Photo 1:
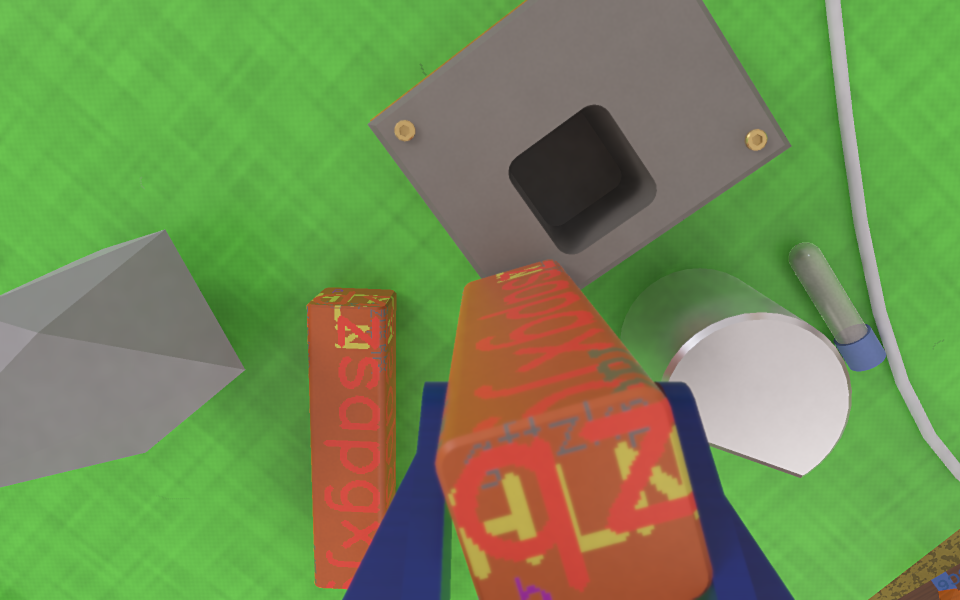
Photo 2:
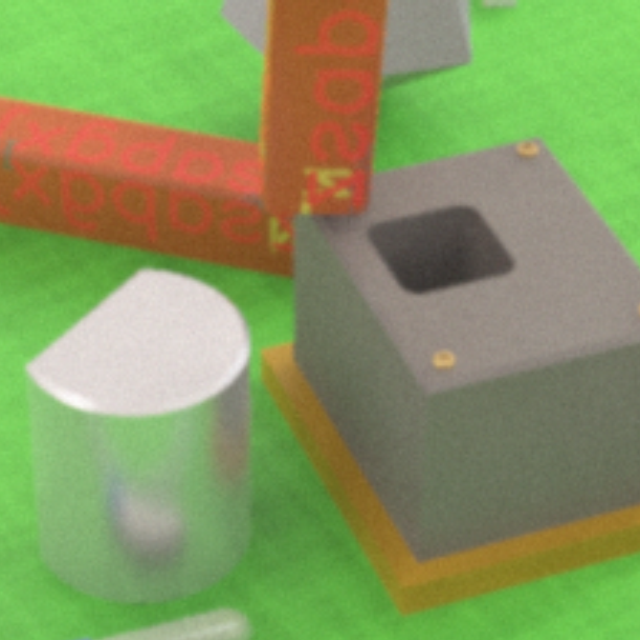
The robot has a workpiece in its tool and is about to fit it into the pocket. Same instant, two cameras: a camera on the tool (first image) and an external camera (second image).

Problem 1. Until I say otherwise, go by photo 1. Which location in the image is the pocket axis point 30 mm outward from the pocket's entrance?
[604, 196]
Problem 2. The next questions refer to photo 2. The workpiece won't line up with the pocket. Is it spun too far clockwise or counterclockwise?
It's spun 19° too far clockwise.
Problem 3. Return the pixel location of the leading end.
[313, 182]
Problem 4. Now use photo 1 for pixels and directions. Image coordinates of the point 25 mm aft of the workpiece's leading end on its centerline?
[531, 350]
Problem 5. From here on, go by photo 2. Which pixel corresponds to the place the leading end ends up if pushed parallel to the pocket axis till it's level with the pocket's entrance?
[313, 190]
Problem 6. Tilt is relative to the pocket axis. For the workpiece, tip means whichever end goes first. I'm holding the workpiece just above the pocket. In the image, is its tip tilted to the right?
No
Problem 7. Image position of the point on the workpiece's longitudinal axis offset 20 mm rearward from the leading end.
[319, 96]
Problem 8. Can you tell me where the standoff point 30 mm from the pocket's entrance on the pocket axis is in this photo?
[447, 114]
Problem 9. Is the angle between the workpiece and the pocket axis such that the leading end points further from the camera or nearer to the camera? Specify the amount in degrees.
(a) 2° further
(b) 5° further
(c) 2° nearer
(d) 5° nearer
a
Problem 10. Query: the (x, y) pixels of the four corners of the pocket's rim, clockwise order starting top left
[359, 226], [471, 201], [521, 270], [407, 297]
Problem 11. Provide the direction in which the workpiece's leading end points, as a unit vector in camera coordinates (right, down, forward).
[-0.06, 0.67, 0.74]
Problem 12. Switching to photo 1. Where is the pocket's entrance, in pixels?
[582, 181]
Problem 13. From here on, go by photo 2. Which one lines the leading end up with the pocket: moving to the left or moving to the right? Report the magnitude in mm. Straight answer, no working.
24 mm right
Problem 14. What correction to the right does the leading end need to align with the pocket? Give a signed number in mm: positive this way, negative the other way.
+24
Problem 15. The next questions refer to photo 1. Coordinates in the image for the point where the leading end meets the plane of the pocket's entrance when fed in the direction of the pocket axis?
[522, 315]
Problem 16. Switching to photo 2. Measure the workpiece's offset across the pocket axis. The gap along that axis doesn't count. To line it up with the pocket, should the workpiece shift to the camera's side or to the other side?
the camera's side
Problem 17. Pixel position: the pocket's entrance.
[440, 248]
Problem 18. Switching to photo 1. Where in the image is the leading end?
[522, 318]
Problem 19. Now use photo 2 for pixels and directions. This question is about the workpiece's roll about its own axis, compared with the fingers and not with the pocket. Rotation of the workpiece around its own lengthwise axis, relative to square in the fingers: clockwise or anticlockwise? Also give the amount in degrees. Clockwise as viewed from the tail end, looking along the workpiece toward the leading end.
16° anticlockwise
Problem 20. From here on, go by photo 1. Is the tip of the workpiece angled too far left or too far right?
Too far left
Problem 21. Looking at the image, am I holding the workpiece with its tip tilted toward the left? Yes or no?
Yes
